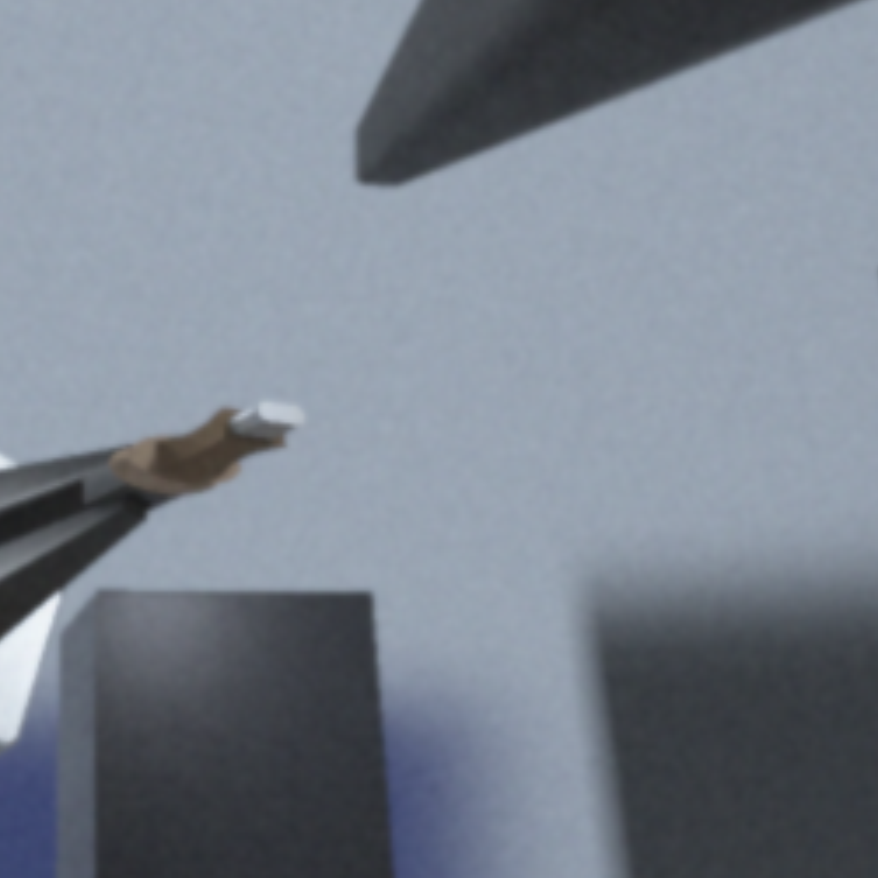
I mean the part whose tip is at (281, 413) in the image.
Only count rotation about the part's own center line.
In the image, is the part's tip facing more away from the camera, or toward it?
Toward

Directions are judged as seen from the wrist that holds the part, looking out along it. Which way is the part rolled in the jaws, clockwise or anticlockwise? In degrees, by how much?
Clockwise, 19.7 degrees

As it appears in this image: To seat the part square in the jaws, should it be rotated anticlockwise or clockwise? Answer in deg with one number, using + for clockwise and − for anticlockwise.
+19.7

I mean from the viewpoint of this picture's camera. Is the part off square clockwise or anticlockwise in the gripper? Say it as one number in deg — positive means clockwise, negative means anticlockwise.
-19.7

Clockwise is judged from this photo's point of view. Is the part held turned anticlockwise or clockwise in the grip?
Anticlockwise
